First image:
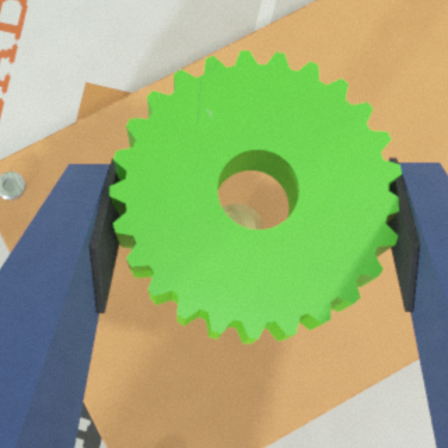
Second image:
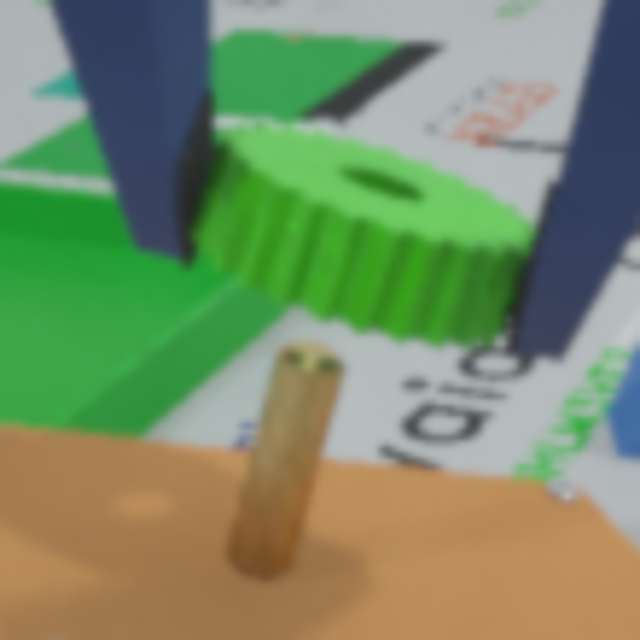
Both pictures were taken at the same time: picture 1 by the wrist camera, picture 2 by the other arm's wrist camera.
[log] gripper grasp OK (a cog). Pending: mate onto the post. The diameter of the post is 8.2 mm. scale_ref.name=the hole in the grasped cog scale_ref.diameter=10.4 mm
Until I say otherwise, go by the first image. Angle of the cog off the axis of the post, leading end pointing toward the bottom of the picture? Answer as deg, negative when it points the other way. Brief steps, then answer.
Leading end at [251, 207]
10 mm back along its center line: [257, 192]
If it were straight, that would be at [253, 192]
The difference has a component of 0.1 px toward the top of the picture
At about 7.61 px/mm, that's 0.1 / 7.61 = 0.0 mm
Its tail end leans asin(0.0 / 10) = 0° that way
Final answer: 0

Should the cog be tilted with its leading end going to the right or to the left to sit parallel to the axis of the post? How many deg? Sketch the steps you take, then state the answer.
Leading end at [251, 207]
10 mm back along its center line: [257, 192]
If it were straight, that would be at [253, 192]
The difference has a component of 3.8 px to the right
At about 7.78 px/mm, that's 3.8 / 7.78 = 0.5 mm
Its tail end leans asin(0.5 / 10) = 3° that way, so its leading end points to the left
Final answer: Right, 3°
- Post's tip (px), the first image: [236, 229]
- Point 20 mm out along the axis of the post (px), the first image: [238, 202]
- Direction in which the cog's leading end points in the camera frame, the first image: [-0.08, 0.23, 0.97]
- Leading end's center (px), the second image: [351, 279]
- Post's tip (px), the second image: [314, 349]
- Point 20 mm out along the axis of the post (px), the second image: [358, 183]
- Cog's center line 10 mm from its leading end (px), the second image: [377, 197]
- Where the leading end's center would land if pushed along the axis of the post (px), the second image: [332, 350]
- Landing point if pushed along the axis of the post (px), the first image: [249, 218]
